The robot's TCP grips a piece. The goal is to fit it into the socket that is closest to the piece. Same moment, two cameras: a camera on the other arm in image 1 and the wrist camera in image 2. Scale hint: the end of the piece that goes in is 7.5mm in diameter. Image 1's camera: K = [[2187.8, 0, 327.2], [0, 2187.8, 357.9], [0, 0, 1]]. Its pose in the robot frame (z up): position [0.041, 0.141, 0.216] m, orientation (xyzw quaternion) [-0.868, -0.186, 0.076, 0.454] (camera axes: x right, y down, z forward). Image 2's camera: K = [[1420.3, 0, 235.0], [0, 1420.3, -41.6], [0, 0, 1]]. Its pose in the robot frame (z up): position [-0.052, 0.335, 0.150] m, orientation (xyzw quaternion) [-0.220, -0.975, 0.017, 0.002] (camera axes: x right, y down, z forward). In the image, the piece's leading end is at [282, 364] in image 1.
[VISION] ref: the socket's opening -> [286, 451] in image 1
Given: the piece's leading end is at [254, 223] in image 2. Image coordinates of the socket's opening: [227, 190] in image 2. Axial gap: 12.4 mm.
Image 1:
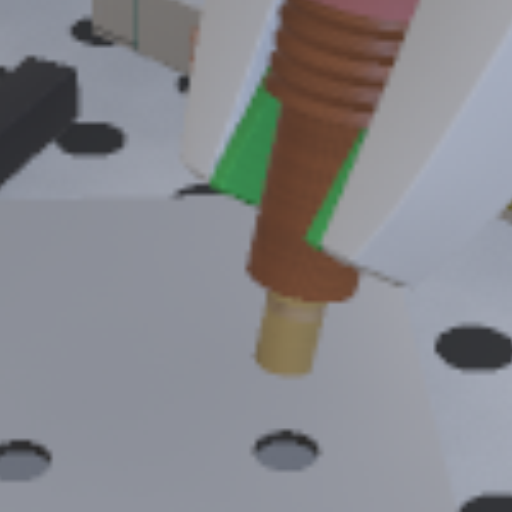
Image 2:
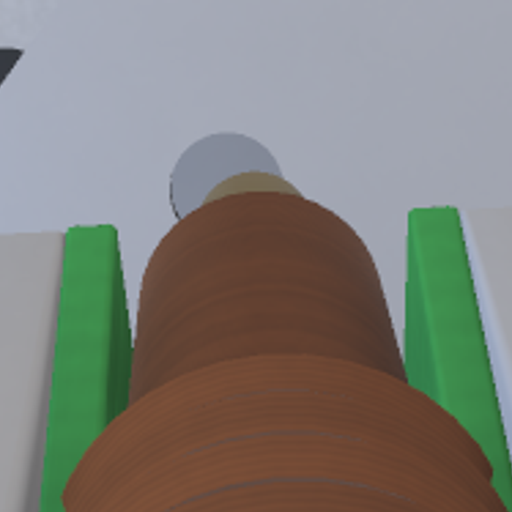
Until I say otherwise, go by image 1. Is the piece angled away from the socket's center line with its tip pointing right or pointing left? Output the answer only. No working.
Left
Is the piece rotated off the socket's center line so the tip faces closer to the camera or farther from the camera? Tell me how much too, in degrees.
11 deg closer
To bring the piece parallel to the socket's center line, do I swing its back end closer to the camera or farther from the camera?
Closer
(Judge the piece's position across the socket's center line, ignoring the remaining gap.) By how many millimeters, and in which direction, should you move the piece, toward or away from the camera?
1.8 mm toward the camera
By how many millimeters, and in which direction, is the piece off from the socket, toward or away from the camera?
1.8 mm away from the camera
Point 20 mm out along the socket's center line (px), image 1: [290, 322]
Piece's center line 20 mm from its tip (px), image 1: [315, 218]
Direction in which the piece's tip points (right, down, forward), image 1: [-0.21, 0.89, 0.41]
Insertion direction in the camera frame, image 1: [-0.04, 0.82, 0.58]
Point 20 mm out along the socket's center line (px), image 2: [224, 232]
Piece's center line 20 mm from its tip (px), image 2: [266, 376]
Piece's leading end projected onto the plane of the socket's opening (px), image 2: [252, 197]
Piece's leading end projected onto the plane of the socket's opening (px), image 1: [280, 442]
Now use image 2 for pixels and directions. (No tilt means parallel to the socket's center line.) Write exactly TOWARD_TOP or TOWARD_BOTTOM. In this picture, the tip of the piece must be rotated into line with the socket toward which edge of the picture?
TOWARD_BOTTOM
